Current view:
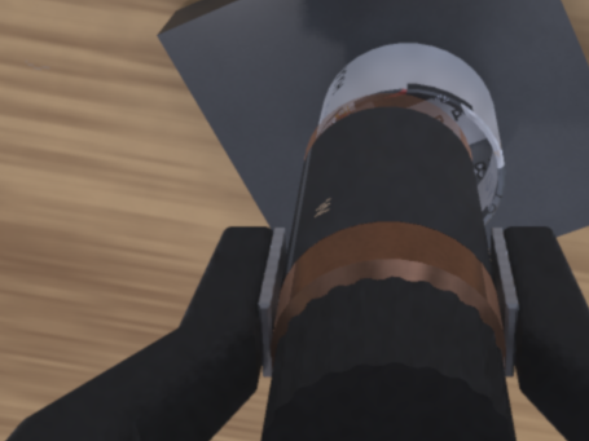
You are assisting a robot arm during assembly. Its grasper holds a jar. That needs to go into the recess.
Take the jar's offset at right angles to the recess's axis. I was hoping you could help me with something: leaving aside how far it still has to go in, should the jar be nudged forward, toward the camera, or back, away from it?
back
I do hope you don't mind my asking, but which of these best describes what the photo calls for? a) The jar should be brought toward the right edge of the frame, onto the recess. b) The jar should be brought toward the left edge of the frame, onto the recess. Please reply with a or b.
a
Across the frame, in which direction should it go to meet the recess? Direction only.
right
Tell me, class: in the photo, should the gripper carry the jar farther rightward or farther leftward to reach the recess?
It should carry it farther rightward.
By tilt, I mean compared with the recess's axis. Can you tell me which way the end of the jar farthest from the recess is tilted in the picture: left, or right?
Right
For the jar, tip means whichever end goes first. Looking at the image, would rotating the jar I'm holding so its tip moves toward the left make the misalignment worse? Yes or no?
Yes
